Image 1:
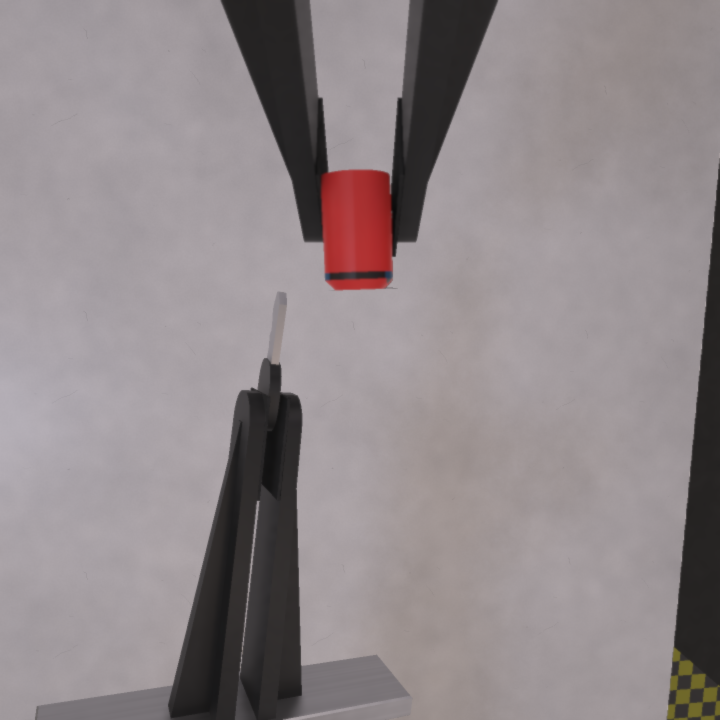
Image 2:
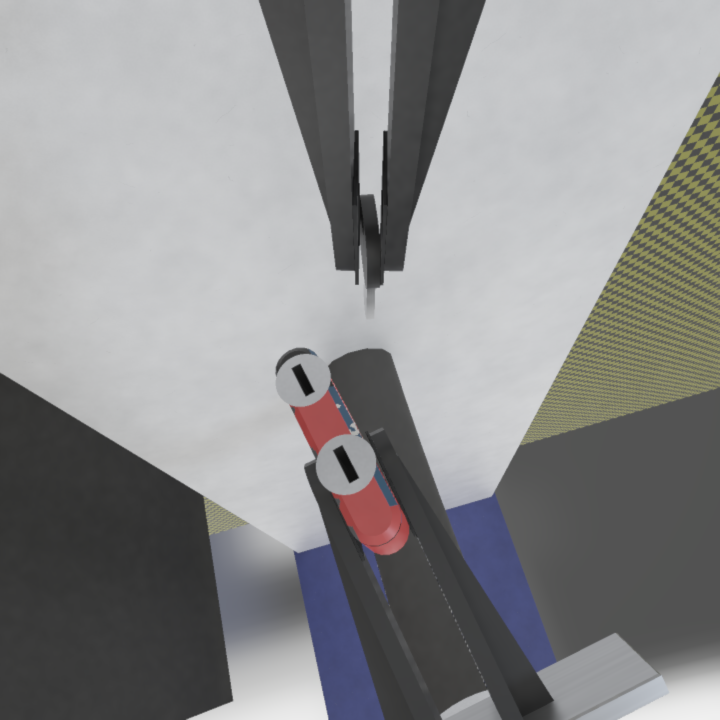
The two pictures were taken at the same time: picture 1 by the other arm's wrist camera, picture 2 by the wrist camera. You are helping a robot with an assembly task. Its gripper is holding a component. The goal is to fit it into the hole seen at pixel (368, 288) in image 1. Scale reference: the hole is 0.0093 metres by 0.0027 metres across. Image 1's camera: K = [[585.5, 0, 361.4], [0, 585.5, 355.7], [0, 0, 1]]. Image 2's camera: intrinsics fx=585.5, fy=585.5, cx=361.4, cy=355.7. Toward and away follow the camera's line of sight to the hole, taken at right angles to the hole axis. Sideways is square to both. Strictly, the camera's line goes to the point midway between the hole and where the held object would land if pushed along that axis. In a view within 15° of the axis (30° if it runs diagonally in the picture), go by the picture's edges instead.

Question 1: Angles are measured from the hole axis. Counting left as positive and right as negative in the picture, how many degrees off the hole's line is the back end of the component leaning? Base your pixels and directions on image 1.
11°
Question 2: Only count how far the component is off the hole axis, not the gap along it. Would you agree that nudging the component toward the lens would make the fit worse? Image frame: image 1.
No
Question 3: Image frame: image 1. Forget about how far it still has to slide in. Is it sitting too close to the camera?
No
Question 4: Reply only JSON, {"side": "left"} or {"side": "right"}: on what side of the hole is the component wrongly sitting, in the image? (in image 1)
{"side": "left"}
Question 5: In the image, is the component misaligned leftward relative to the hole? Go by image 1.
Yes
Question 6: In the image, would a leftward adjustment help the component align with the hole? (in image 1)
No
